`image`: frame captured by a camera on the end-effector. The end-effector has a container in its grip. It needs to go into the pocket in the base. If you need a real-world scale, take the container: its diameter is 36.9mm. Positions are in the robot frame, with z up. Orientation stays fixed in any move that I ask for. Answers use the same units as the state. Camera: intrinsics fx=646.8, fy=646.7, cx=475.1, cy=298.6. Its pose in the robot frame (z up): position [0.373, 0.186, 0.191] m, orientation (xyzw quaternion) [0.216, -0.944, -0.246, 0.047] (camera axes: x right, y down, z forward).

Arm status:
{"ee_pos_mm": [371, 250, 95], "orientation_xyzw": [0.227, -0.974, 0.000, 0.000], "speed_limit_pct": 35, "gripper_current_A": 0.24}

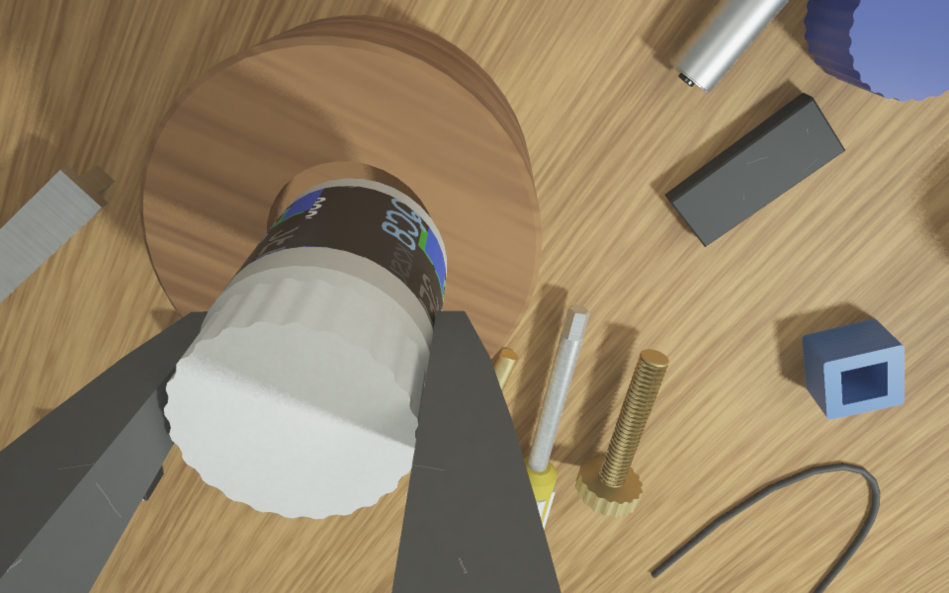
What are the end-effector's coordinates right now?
[371, 250, 95]

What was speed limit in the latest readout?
35%

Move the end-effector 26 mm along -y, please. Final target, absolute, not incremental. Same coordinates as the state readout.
[371, 224, 95]
